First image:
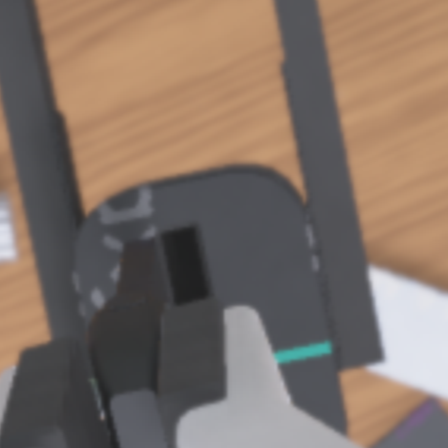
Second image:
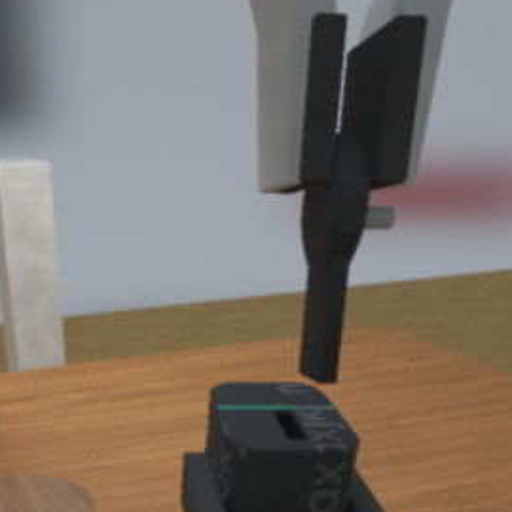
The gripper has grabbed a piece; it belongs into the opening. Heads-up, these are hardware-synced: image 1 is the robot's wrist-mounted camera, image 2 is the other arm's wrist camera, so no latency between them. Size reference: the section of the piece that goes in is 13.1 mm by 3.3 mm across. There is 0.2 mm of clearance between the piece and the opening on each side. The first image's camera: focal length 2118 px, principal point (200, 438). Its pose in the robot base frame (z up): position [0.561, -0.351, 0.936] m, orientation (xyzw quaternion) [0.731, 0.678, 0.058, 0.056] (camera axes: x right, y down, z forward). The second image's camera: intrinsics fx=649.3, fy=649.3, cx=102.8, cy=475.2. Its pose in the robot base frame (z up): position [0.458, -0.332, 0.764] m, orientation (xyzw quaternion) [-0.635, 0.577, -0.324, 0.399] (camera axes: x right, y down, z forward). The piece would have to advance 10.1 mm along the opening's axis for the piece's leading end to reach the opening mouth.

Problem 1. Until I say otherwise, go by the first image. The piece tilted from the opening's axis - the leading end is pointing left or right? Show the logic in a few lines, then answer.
Leading end at (152, 298)
30 mm back along its center line: (145, 392)
If it were straight, that would be at (130, 329)
The difference has a component of 13.9 px right
At about 11.24 px/mm, that's 13.9 / 11.24 = 1.2 mm
Its back end leans asin(1.2 / 30) = 2° that way, so its leading end points left
Final answer: Left
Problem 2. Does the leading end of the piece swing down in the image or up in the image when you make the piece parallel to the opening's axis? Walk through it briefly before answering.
Leading end at (152, 298)
30 mm back along its center line: (145, 392)
If it were straight, that would be at (130, 329)
The difference has a component of 63.9 px down in the image
At about 11.18 px/mm, that's 63.9 / 11.18 = 5.7 mm
Its back end leans asin(5.7 / 30) = 11° that way, so its leading end points up in the image
Final answer: Down
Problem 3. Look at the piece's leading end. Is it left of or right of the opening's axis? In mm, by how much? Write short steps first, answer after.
Leading end at (152, 298), opening at (189, 291)
Gap along the axis ≈ 10.1 mm
Pushed straight in, it lands at (158, 290)
Its miss has a component of 31.0 px left
Scale that way ≈ 9.32 px/mm
Offset = 31.0 / 9.32 = 3.3 mm
Final answer: 3.3 mm left
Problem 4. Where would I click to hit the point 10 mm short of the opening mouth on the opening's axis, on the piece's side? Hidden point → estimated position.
(185, 299)
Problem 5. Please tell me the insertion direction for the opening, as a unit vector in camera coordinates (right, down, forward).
[0.04, -0.16, 0.99]
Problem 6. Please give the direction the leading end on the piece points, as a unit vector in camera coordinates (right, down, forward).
[0.00, -0.34, 0.94]
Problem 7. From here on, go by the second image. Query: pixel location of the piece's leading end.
(316, 378)
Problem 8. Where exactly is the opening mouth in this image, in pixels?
(291, 424)
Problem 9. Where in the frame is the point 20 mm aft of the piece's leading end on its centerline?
(327, 269)
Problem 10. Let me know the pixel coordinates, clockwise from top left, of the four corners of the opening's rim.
(274, 411), (292, 411), (310, 438), (290, 438)
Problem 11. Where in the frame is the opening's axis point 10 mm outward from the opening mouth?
(298, 377)
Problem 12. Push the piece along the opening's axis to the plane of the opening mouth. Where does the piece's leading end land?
(308, 425)
